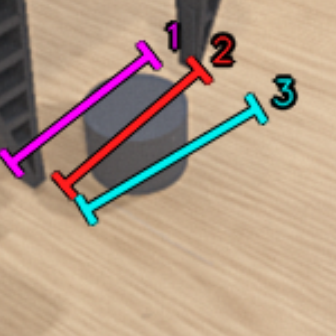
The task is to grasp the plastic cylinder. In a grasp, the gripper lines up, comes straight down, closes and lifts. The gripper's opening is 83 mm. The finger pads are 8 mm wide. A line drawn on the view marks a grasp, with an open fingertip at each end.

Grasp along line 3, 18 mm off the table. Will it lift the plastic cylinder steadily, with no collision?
No.
